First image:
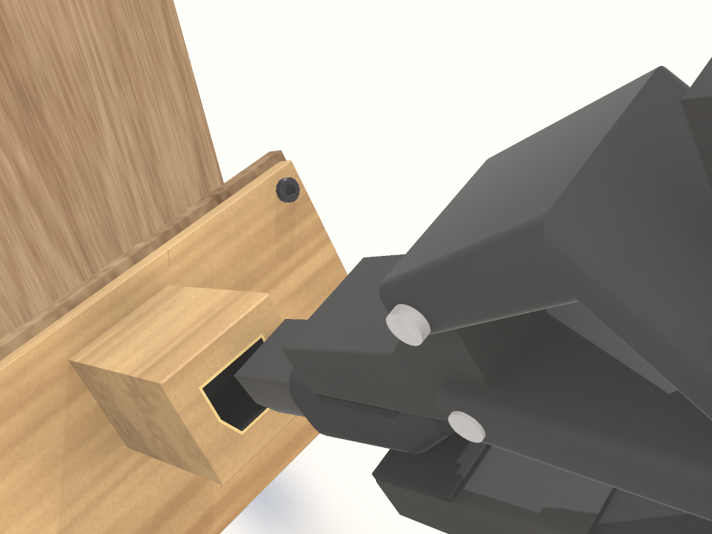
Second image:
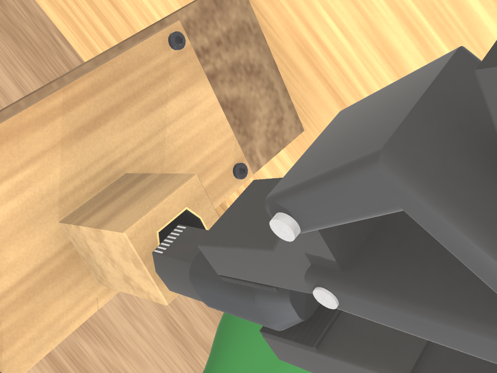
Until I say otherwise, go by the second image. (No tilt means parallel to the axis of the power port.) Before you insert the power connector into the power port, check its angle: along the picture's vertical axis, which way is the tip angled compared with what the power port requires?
Up
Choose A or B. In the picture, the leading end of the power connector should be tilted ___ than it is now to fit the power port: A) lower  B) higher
A
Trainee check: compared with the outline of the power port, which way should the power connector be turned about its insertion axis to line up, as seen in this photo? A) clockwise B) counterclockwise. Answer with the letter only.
A
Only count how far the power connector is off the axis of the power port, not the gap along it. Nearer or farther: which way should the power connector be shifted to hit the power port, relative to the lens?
Farther
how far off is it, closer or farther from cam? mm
closer, 3.6 mm
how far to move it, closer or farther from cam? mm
farther, 3.6 mm
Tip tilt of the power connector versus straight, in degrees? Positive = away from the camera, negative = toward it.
-3°
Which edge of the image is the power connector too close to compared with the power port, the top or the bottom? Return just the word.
bottom
